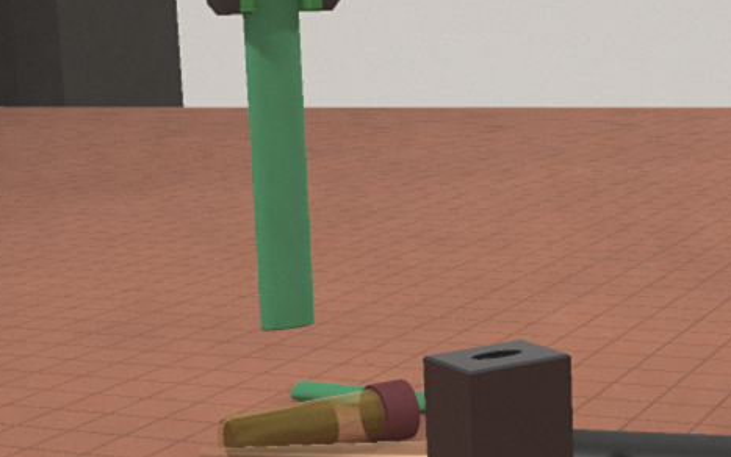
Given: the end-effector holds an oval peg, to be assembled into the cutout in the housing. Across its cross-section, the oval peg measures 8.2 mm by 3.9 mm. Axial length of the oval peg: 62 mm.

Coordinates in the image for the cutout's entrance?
[496, 354]

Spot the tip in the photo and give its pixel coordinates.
[288, 326]

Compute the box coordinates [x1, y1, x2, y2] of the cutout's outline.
[470, 349, 521, 359]

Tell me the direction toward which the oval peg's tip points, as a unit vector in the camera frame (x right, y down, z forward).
[0.03, 0.98, 0.18]

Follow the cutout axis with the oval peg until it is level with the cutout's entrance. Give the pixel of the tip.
[290, 371]

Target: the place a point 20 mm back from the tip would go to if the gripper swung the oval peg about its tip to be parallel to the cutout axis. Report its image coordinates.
[280, 187]

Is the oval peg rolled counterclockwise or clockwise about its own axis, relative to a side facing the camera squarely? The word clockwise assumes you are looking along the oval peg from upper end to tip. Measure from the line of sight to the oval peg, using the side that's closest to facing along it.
counterclockwise

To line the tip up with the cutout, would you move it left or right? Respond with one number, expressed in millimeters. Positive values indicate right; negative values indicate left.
29.9

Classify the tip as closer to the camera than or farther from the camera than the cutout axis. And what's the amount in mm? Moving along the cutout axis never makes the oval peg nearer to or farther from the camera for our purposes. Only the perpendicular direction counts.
4.6 mm closer

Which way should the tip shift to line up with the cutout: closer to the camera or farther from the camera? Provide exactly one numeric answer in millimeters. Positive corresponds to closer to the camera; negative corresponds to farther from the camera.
-4.6
